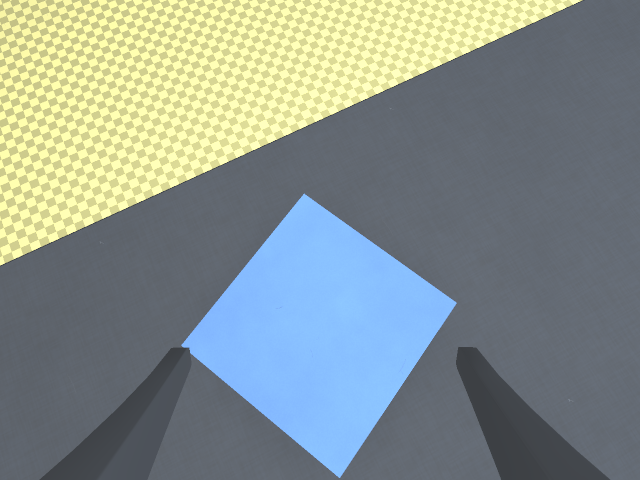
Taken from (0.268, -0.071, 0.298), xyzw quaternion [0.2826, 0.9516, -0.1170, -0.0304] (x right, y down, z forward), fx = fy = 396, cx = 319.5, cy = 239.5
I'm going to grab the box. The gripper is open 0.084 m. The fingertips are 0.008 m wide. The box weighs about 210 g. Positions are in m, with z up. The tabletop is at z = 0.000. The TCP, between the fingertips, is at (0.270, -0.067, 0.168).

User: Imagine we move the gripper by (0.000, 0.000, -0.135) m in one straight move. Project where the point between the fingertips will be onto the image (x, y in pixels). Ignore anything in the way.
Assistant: (323, 346)

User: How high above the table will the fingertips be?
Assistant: 0.033 m

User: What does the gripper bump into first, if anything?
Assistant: The box
